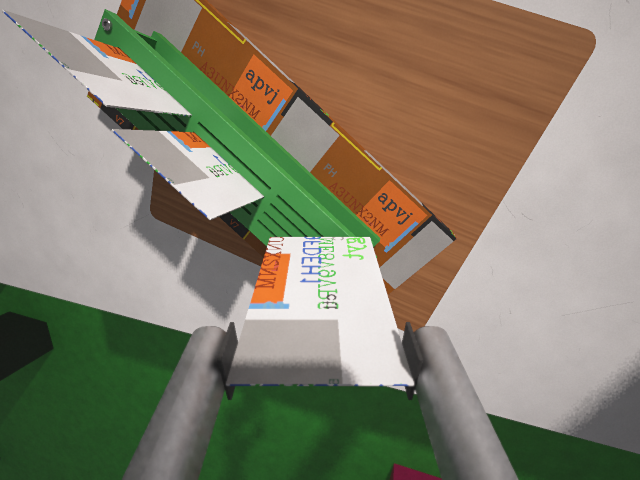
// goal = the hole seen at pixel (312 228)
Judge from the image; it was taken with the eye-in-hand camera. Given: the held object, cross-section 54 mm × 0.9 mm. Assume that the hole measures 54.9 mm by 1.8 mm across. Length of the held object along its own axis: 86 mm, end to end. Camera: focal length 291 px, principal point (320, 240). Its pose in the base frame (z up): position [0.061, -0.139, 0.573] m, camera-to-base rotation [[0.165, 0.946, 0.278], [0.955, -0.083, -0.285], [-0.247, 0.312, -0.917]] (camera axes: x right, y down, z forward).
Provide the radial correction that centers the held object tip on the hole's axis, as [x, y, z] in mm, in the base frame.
[-3.4, -6.2, 0.0]
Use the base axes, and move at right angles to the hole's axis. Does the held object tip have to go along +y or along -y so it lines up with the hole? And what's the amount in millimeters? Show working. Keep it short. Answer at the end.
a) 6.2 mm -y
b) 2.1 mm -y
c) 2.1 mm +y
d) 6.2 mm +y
Move right ≈ -6.7 mm, along [0.17, 0.99, 0.00]
Move toward the bottom of the picture ≈ -2.3 mm, along [0.99, -0.17, 0.00]
y: -6.7 × 0.99 + -2.3 × -0.17 = -6.2 mm
Answer: a
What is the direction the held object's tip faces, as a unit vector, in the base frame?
[-0.23, -0.21, -0.95]
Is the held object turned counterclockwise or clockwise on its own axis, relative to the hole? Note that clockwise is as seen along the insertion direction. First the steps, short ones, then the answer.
Across its tip, its midline runs from (272, 237) to (367, 237)
Matched to the hole, that would run from (281, 210) to (354, 262)
So it's rolled about 39° counterclockwise
Answer: counterclockwise
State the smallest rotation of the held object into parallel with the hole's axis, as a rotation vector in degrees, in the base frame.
[12, -14, 0]
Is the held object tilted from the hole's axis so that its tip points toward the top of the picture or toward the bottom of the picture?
up
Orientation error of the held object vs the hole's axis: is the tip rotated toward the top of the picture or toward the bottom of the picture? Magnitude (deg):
11° up
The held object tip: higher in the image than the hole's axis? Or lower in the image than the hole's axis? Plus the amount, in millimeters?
2.3 mm lower
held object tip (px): (320, 237)
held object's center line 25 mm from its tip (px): (320, 263)
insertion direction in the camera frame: [0.25, -0.31, 0.92]
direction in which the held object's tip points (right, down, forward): [0.00, -0.50, 0.86]
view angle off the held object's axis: 30°
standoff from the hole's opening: 8.5 mm
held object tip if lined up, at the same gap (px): (308, 232)
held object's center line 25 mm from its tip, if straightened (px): (306, 253)
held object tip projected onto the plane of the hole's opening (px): (323, 232)
